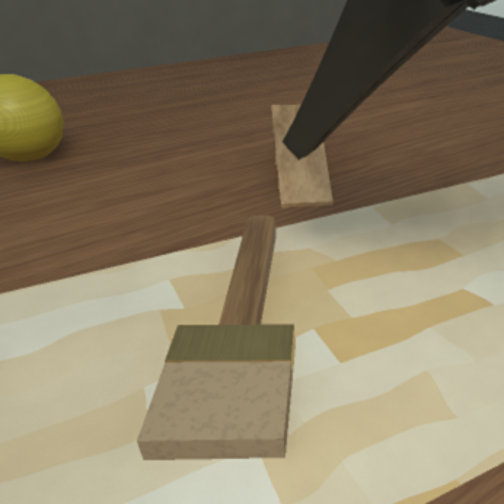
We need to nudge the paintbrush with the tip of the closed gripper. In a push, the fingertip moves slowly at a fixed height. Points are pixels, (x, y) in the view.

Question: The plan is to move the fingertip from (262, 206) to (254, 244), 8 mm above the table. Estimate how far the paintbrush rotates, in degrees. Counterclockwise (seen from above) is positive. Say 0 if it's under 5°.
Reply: 0
